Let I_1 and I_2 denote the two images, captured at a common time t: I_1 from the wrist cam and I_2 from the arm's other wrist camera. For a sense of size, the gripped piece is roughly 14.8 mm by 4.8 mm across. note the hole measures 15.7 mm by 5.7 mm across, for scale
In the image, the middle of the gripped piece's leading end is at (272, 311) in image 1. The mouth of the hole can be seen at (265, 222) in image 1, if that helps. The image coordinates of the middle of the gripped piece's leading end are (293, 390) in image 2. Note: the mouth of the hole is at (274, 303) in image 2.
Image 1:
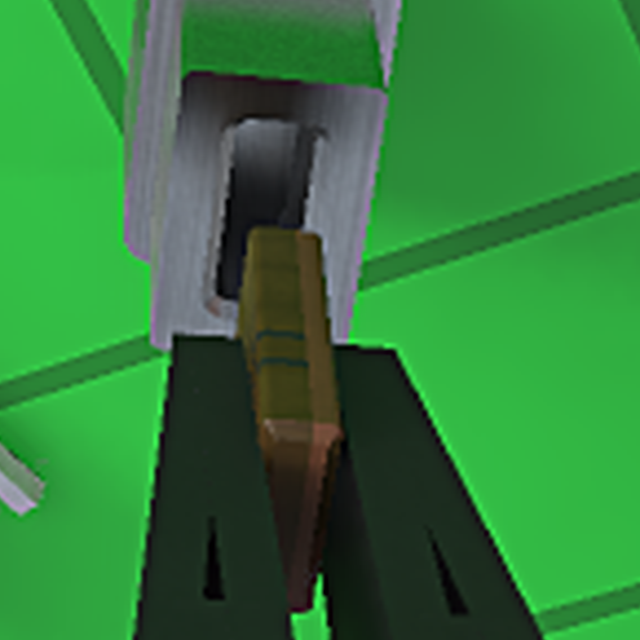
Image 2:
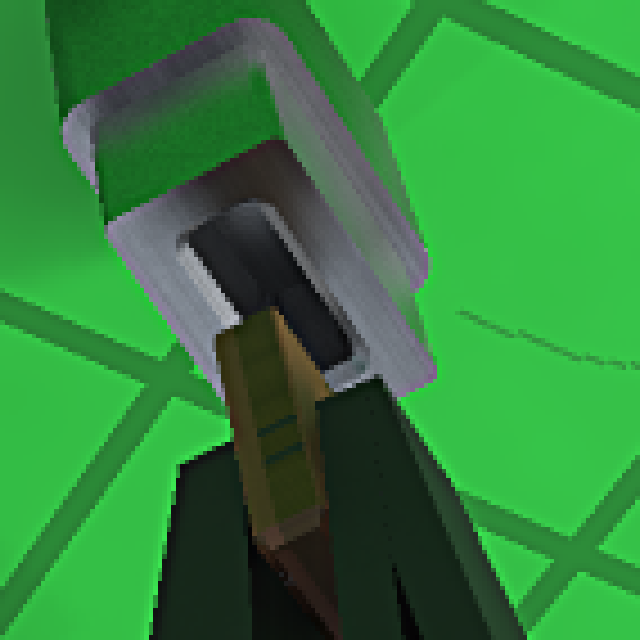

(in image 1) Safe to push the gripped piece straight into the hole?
Yes. It's lined up and straight, so guide it straight in.
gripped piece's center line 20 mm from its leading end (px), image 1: (288, 525)
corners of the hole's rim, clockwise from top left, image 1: (237, 126), (320, 134), (291, 316), (212, 307)
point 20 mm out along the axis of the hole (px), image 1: (279, 415)
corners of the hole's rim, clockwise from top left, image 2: (183, 242), (255, 205), (362, 362), (291, 398)
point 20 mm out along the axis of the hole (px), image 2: (323, 501)
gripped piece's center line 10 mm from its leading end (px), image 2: (318, 493)
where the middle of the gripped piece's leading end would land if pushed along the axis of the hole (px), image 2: (271, 301)
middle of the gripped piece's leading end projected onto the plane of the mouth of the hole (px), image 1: (266, 225)
